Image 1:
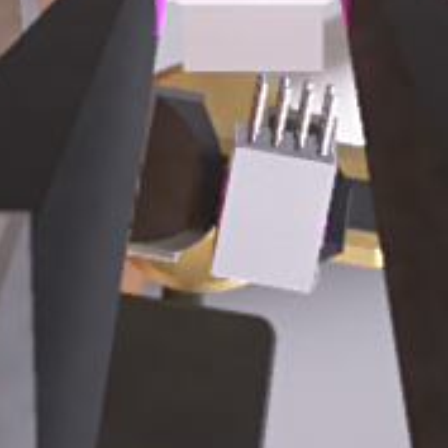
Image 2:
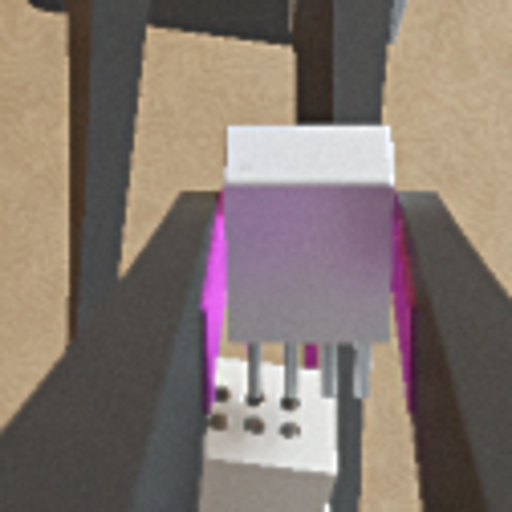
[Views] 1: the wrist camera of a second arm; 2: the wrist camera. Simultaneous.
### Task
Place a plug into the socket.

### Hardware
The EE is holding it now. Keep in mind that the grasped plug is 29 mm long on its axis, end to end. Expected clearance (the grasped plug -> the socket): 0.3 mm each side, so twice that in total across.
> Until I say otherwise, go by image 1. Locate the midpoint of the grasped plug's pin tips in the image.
(297, 84)
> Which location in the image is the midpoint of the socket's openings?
(253, 54)
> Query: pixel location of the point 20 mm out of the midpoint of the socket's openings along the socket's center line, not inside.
(253, 184)
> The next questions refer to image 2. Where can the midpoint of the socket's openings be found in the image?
(235, 409)
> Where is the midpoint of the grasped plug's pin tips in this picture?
(308, 380)
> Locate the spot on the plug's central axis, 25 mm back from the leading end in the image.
(308, 188)
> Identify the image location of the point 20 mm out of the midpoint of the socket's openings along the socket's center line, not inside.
(271, 262)
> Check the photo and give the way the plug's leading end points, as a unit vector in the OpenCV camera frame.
[0.02, 0.83, 0.56]
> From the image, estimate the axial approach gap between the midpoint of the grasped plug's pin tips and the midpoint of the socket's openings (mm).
3.9 mm
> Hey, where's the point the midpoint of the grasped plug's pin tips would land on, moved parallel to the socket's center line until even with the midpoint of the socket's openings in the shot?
(301, 407)
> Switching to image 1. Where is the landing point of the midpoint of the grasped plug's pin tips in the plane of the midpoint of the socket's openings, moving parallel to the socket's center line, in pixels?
(297, 58)
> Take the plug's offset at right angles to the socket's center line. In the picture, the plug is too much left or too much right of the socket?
Too much right
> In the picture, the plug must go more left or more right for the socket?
More left
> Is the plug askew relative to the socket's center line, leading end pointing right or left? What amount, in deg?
Right, 11°
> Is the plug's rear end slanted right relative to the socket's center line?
No
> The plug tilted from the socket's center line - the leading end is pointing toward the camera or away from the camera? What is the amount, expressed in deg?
0°
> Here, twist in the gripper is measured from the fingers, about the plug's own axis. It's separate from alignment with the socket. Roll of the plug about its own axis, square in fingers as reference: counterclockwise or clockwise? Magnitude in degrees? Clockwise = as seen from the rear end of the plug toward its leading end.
0°
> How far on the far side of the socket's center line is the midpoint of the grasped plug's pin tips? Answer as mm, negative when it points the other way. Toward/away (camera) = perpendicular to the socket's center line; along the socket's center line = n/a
-1.2
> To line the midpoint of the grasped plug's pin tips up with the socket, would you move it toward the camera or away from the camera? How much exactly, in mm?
Away, 1.2 mm
